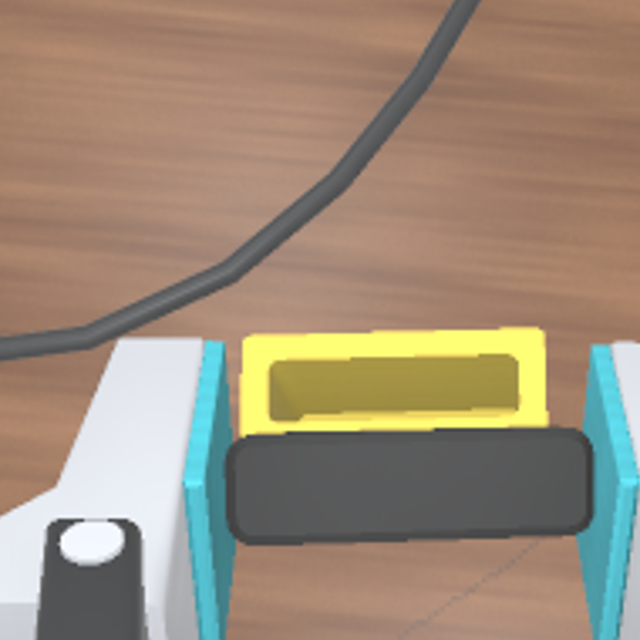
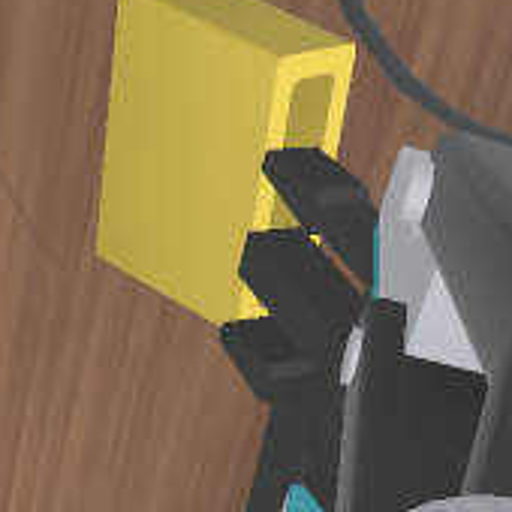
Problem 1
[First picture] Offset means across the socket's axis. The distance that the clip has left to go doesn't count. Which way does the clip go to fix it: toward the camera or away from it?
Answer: Away from the camera, 12.0 mm.
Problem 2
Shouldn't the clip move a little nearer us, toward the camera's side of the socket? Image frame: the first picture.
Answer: No
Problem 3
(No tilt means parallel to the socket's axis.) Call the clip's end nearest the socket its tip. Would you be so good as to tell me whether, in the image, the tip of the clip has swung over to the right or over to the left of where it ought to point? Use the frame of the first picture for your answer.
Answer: It has swung 2° over to the left.
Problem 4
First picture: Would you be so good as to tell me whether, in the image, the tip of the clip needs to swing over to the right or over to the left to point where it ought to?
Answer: It needs to swing 2° over to the right.
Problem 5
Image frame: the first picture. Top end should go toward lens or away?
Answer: away
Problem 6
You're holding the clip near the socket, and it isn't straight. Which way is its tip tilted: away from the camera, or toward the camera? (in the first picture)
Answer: away
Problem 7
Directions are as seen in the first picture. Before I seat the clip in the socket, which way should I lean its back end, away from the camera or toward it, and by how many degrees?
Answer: Away from the camera, by 19 degrees.
